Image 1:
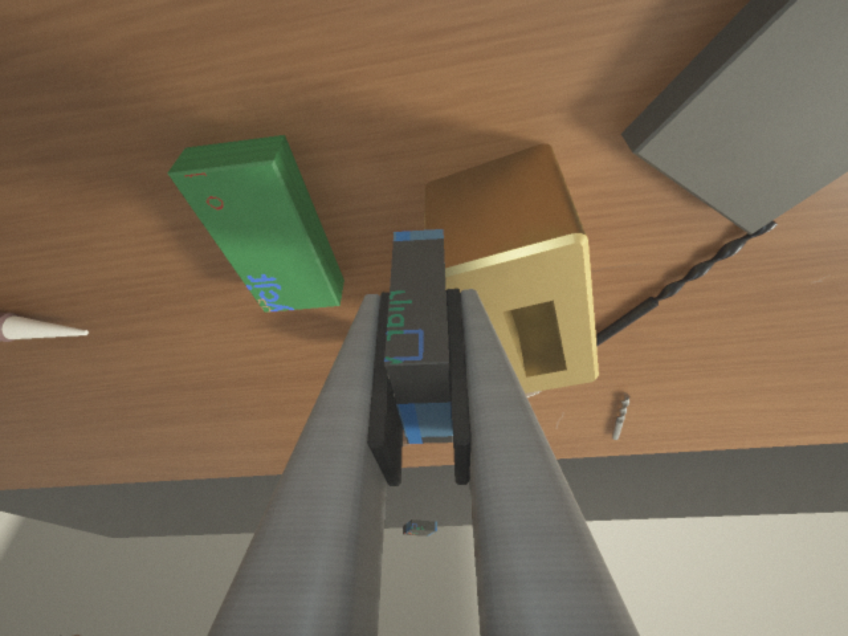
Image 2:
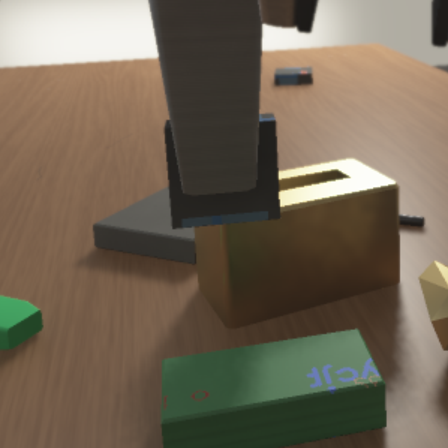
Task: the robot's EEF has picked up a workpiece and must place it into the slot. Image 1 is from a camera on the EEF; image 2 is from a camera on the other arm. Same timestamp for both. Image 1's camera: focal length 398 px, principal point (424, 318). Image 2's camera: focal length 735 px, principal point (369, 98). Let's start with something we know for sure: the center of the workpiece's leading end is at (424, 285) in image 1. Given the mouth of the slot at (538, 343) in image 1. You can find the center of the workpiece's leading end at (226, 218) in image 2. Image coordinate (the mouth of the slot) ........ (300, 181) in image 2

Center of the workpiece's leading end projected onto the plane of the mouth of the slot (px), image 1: (424, 284)
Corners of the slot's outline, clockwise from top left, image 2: (247, 184), (336, 168), (352, 177), (260, 195)
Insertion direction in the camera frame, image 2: [0.02, 0.98, 0.22]
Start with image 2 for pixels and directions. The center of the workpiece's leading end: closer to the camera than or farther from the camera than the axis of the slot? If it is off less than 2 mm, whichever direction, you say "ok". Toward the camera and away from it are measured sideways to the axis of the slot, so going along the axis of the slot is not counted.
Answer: Closer
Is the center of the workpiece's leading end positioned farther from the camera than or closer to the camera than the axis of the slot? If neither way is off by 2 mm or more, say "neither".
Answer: Closer
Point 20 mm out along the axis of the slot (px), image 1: (555, 424)
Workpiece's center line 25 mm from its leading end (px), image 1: (424, 402)
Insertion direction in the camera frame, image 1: [0.00, -0.78, 0.62]
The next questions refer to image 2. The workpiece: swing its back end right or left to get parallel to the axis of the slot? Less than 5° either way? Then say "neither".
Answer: neither
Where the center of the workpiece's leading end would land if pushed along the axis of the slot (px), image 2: (226, 218)
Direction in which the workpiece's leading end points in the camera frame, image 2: [0.02, 0.98, 0.22]
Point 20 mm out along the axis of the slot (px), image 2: (297, 116)
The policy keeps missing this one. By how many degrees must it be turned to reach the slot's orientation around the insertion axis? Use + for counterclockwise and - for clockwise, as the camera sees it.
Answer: 17°
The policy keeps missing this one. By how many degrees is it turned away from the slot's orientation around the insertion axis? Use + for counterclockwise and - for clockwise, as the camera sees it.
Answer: -17°
